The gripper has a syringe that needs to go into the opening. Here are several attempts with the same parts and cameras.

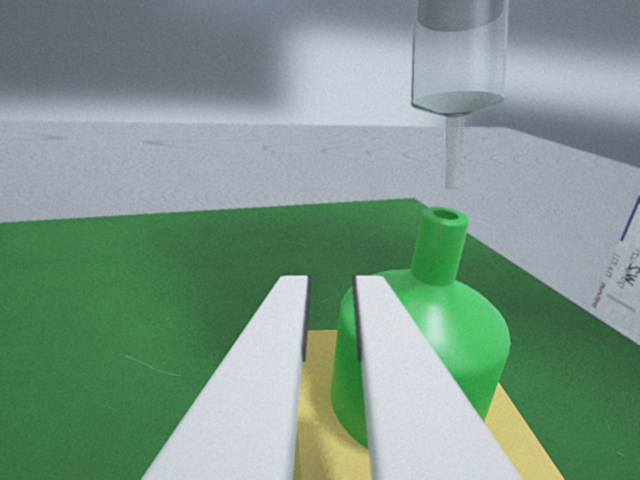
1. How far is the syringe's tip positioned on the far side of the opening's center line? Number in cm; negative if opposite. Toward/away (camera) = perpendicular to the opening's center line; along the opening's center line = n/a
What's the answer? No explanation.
-0.52
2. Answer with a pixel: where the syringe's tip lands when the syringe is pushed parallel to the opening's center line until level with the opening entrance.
(445, 221)

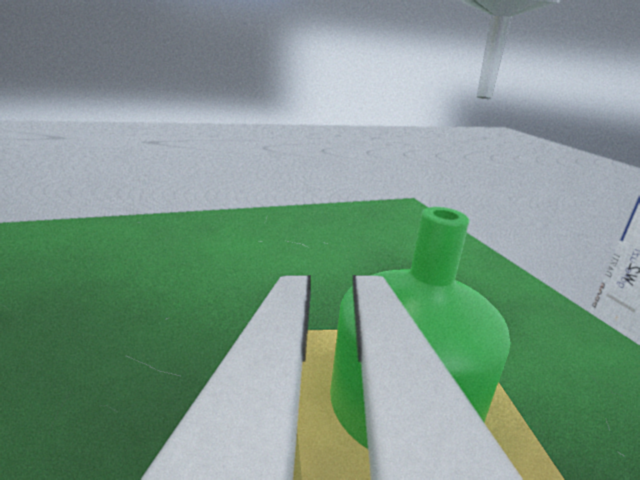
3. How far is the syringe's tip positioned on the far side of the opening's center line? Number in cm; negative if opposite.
+0.32
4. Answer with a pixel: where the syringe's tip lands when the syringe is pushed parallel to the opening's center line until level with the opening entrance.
(457, 212)

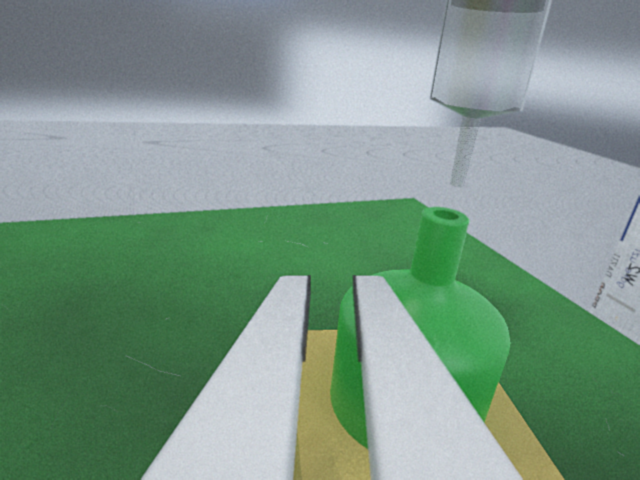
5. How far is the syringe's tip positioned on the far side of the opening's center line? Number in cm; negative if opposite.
+0.20
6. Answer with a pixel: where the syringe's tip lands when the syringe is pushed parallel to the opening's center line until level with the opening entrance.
(450, 213)

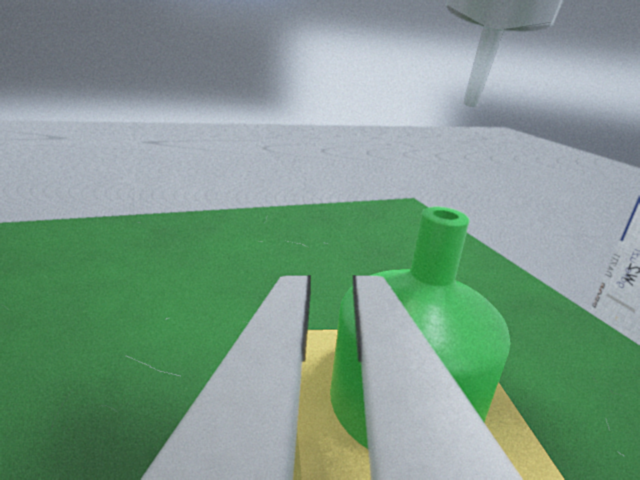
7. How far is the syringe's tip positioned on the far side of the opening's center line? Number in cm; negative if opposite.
+0.14
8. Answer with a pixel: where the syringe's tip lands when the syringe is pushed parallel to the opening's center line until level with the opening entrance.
(446, 212)

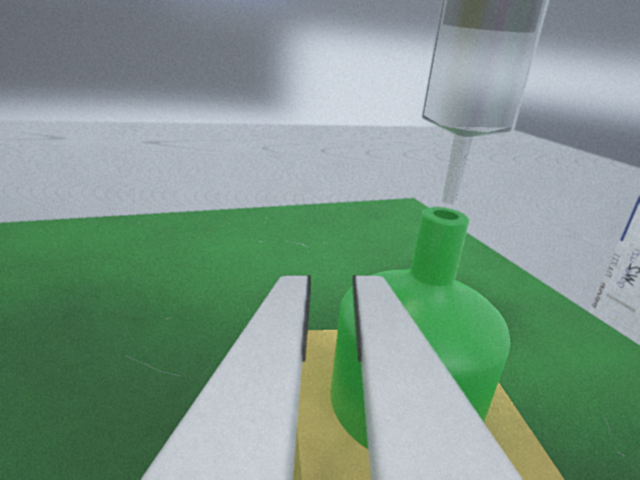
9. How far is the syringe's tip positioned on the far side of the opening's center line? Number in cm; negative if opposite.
0.00
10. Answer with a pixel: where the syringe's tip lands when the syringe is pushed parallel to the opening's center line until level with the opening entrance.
(445, 214)
